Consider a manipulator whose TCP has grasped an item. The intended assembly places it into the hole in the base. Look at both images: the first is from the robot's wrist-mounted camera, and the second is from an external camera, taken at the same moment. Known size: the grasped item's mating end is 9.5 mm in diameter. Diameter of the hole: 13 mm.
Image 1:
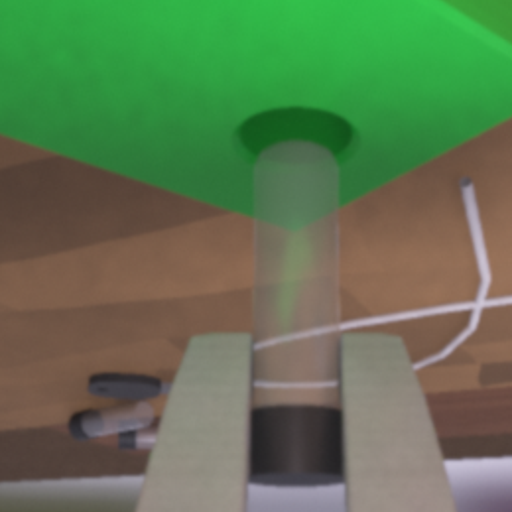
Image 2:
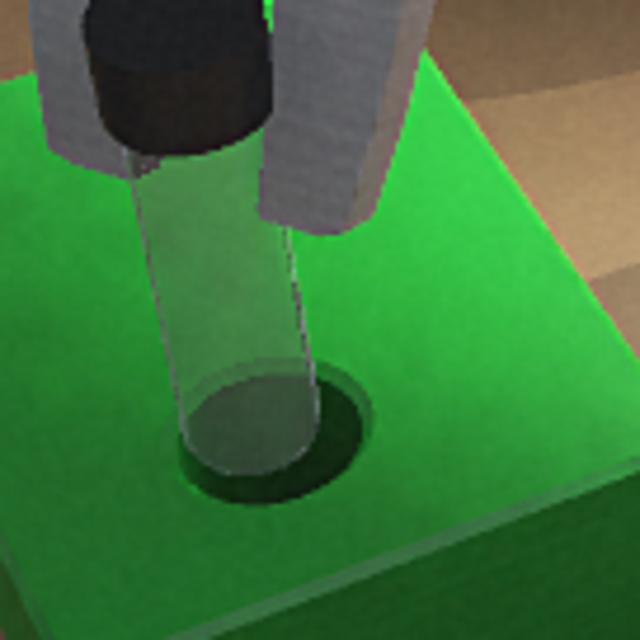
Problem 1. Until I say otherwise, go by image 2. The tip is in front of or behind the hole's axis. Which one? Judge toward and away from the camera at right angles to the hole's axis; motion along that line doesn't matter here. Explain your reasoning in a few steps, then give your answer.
Image 2: tip at (254, 431), hole at (268, 429)
Image 1: tip at (296, 160), hole at (295, 142)
Let g be the gap along the axis, d the offset away from image 2's camera, and s the offset to the right in image 2
s ≈ -1.0 mm
In image 2 it looks 0.0 mm out along the axis: 0.72 g + 0.7 d = 0.0
In image 1 it looks 1.9 mm out along the axis: 0.86 g - 0.39 d - 0.32 s = 1.9
Solving: g = 1.3 mm, d = -1.3 mm
Final answer: in front
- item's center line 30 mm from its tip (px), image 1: (296, 412)
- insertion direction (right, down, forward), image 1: [0.00, -0.97, 0.26]
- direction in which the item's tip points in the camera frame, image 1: [0.00, -0.97, 0.26]
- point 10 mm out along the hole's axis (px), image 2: (248, 326)
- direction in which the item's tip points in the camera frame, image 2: [0.00, 0.76, 0.65]
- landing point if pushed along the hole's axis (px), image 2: (256, 444)
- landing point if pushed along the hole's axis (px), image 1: (296, 150)

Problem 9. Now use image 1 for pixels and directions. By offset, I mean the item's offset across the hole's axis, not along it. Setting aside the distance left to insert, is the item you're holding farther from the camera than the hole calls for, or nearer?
Farther

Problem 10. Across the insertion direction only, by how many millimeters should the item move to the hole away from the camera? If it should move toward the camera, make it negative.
-1.6 mm
